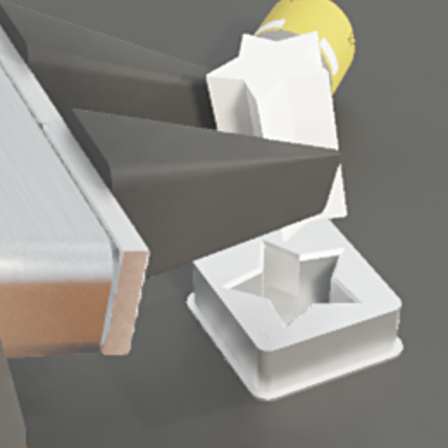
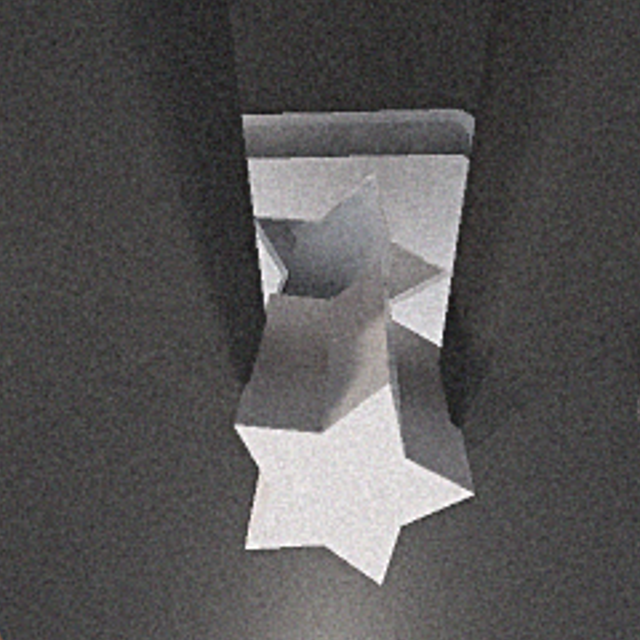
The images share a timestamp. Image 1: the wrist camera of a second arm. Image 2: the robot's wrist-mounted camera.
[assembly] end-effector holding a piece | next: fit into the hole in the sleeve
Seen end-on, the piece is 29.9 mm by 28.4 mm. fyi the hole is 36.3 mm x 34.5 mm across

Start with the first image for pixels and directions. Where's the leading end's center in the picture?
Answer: (294, 204)
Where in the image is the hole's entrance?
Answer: (295, 280)
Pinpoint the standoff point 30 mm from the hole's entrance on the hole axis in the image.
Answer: (299, 188)
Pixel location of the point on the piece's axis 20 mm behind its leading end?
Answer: (283, 139)
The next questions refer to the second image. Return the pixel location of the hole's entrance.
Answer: (342, 275)
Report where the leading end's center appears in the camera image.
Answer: (348, 347)
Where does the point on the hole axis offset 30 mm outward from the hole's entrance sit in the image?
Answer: (329, 370)
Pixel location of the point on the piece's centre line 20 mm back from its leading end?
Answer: (347, 406)
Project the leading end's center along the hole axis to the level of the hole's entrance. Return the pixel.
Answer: (356, 275)
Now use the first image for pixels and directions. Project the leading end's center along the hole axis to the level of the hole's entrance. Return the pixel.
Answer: (291, 274)
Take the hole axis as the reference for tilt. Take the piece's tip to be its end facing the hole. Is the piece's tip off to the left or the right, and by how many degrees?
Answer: The right, 10°
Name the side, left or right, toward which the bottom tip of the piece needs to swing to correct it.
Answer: left
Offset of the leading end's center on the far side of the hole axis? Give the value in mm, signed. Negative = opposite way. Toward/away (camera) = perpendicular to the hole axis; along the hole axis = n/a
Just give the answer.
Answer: 2.4
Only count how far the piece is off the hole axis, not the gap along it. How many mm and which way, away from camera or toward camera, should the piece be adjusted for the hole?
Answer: 2.4 mm toward the camera.
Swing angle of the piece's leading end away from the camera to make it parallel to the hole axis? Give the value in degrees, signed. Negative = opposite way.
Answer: -2
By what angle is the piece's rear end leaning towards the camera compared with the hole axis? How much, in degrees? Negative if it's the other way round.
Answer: 2
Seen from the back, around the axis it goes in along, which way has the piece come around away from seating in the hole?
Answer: Clockwise
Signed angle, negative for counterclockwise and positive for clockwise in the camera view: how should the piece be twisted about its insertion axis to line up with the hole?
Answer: -3°
